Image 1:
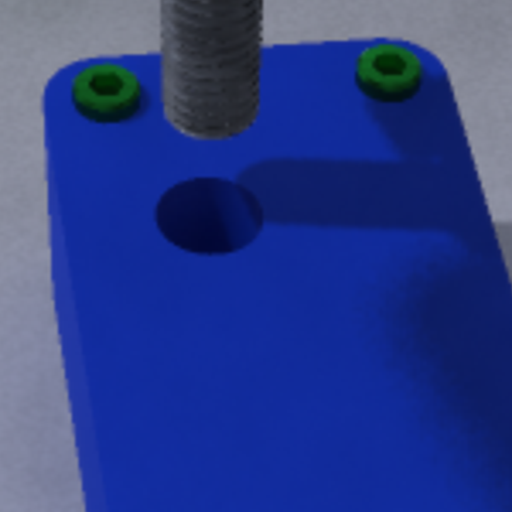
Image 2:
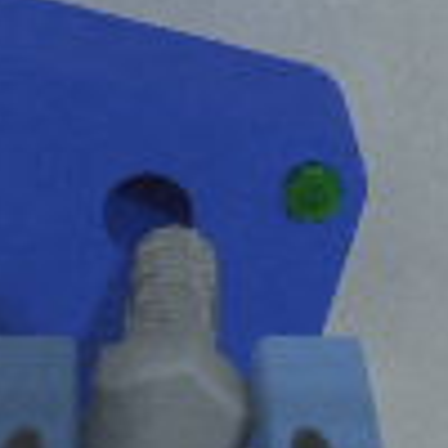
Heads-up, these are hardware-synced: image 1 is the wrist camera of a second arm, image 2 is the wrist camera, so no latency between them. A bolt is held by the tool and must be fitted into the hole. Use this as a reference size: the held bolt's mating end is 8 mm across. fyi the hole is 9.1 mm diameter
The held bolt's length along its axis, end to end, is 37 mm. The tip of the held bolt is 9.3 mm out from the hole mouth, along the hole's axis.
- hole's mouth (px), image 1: [209, 215]
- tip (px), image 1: [210, 107]
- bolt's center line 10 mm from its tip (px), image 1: [211, 11]
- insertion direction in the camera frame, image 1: [-0.07, 0.55, 0.83]
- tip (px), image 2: [175, 263]
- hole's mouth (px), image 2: [148, 216]
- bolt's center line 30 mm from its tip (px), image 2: [166, 405]
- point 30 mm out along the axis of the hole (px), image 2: [146, 352]
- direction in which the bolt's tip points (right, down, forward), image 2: [0.03, -0.36, 0.93]
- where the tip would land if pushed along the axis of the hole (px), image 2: [174, 225]
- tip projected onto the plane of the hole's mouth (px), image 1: [208, 191]
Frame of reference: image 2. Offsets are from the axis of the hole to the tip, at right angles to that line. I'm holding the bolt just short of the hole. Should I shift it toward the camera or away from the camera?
I should shift it toward the camera.
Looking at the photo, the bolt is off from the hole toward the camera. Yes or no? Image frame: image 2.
No
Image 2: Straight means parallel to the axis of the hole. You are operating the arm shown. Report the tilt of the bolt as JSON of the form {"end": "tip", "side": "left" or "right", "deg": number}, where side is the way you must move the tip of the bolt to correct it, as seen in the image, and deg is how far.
{"end": "tip", "side": "left", "deg": 2}
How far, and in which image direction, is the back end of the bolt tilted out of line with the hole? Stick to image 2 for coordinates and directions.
2° to the left
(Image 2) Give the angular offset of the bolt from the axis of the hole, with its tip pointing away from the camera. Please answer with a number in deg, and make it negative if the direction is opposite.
2
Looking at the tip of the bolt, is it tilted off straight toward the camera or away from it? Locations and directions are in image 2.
Away
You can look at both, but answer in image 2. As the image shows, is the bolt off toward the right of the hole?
Yes
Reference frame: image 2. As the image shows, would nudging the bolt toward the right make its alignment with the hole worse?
Yes
